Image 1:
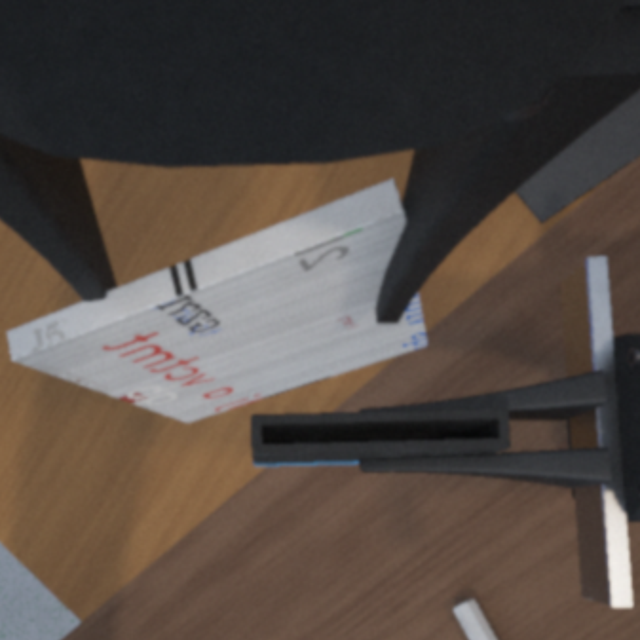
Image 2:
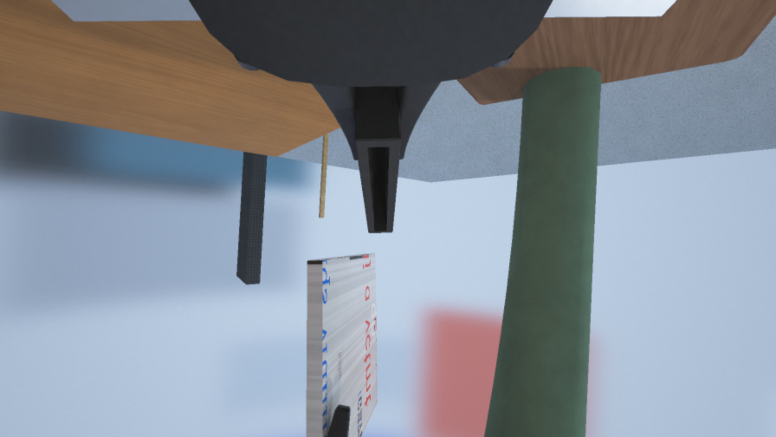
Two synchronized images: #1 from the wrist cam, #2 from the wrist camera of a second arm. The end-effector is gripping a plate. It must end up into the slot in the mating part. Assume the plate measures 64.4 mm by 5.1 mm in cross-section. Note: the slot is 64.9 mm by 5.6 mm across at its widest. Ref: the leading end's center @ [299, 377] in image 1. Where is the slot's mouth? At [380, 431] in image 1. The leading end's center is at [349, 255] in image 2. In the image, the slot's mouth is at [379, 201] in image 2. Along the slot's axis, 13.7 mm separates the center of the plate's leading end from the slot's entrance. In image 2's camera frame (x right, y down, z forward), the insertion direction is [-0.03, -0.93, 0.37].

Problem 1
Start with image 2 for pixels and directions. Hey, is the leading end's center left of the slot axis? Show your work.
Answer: Leading end at [349, 255], slot at [379, 201]
Gap along the axis ≈ 13.7 mm
Pushed straight in, it lands at [350, 224]
Its miss has a component of 29.3 px left
Scale that way ≈ 2.57 px/mm
Offset = 29.3 / 2.57 = 11.4 mm
Answer: Yes

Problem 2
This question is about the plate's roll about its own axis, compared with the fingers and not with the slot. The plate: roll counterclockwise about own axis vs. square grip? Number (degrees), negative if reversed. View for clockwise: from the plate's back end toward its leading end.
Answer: 13

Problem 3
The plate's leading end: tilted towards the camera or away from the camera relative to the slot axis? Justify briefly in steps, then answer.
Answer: If it were straight, the plate would be seen about 75° from end-on
It's seen about 92° from end-on
Its back end leans 92 - 75 = 17° away from the camera, so its leading end points towards the camera
Answer: Towards

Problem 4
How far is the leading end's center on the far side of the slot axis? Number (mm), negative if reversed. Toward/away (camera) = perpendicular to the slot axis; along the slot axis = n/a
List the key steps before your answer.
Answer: Image 2: leading end at [349, 255], slot at [379, 201]
Image 1: leading end at [299, 377], slot at [380, 431]
Let g be the gap along the axis, d the offset away from image 2's camera, and s the offset to the right in image 2
s ≈ -11.4 mm
In image 2 it looks 22.0 mm out along the axis: 0.91 g + 0.42 d + 0.03 s = 22.0
In image 1 it looks -8.1 mm out along the axis: 0.22 g - 0.77 d - 0.6 s = -8.1
Solving: g = 13.8 mm, d = 23.3 mm
Answer: 23.3

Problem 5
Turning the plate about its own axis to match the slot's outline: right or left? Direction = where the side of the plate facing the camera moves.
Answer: Right
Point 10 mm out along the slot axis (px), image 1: [387, 426]
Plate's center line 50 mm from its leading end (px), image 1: [235, 320]
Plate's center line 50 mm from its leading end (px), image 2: [350, 384]
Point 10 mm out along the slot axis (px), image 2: [380, 227]
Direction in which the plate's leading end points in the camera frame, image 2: [-0.02, -1.00, 0.09]
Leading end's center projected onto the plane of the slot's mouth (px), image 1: [296, 387]
